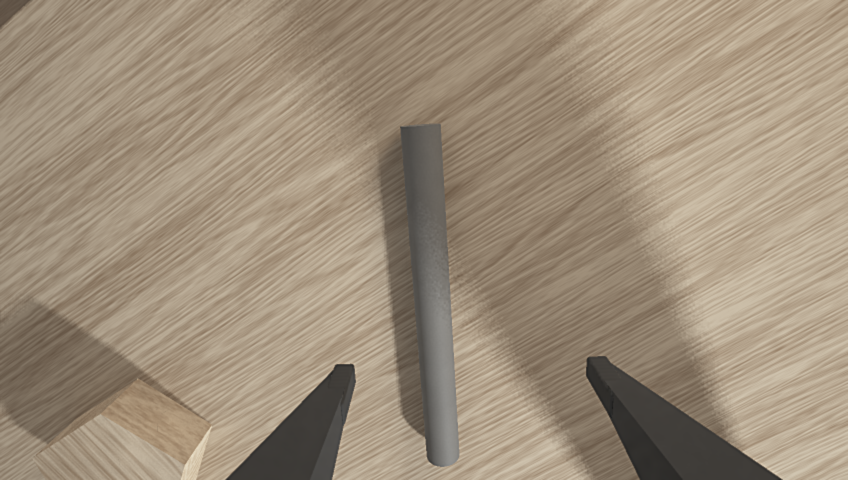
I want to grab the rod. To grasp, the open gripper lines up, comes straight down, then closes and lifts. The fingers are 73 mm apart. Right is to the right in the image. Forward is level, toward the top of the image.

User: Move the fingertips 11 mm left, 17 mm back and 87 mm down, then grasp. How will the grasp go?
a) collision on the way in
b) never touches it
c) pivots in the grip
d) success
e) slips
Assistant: d

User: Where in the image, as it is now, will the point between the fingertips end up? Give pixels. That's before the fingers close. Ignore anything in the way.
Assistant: (433, 306)

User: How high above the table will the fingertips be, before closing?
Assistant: 9 mm

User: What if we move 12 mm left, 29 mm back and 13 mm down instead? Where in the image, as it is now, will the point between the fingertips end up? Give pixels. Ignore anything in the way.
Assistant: (431, 420)

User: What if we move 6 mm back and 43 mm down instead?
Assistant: (460, 325)
